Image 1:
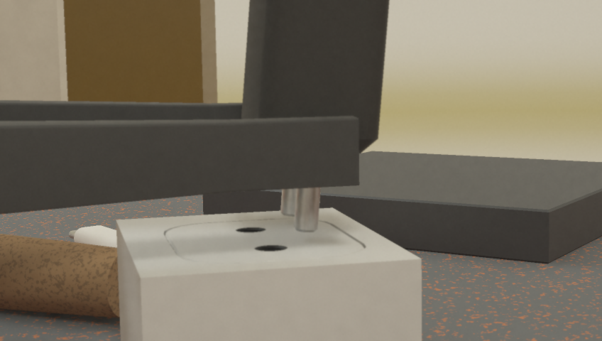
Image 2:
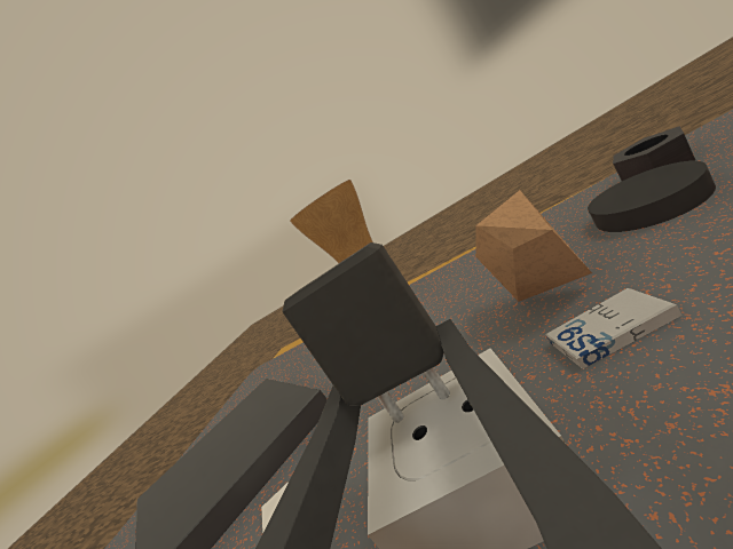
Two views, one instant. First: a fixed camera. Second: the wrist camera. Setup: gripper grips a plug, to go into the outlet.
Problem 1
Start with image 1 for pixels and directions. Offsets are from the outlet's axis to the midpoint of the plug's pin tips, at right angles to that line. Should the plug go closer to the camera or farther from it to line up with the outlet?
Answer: Closer
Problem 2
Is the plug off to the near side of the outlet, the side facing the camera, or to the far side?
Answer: far
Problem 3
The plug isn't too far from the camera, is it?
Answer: Yes, it is.
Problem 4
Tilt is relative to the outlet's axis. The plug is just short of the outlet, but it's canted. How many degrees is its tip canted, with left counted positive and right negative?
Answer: +5°
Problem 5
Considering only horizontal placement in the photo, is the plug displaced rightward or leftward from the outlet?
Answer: It's displaced rightward.
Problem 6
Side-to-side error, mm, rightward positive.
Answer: 7 mm
